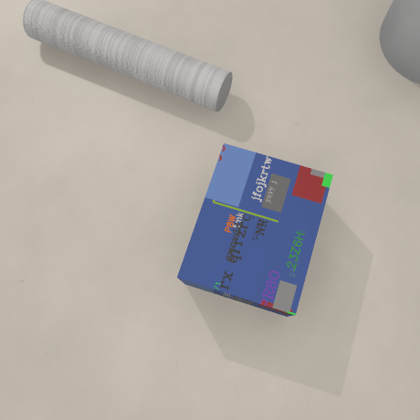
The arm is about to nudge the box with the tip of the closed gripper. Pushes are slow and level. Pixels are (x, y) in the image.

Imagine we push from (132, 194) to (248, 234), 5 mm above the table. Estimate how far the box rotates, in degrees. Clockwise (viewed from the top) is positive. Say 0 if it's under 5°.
0

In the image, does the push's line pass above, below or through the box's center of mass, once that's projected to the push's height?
Through it

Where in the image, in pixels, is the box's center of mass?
(255, 231)
